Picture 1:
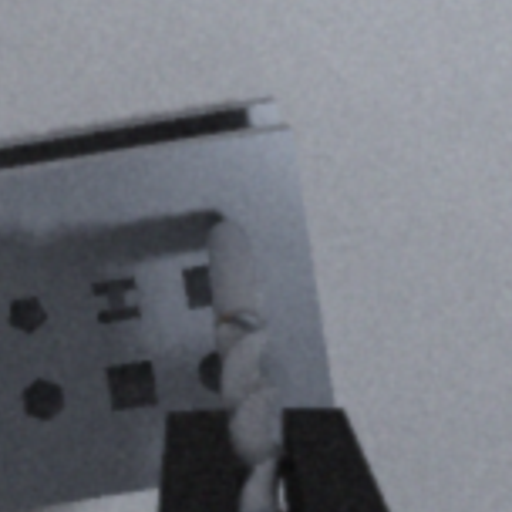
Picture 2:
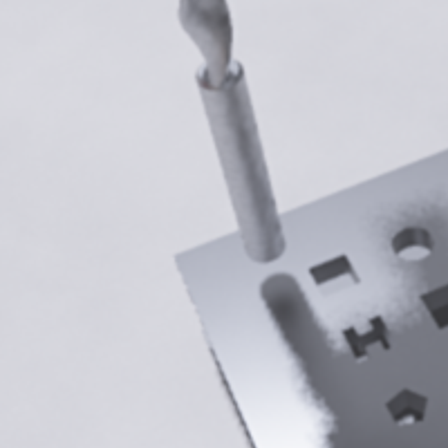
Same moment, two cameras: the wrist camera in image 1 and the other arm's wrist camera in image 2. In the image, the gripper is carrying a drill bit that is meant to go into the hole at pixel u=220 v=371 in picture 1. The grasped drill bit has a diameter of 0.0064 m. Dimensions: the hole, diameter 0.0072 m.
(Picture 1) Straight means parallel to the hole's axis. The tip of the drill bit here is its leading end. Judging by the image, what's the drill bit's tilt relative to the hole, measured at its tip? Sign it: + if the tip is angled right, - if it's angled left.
2°

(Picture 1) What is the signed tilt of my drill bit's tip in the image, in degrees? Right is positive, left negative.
2°

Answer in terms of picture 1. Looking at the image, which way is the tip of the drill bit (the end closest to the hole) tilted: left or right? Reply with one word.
right

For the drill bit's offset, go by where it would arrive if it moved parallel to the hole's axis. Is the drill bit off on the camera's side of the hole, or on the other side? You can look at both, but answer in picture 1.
the camera's side

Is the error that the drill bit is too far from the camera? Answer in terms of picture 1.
No

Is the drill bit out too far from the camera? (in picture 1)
No

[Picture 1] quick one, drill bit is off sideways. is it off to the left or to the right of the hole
to the right

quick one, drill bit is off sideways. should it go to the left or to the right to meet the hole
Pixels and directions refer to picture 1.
to the left
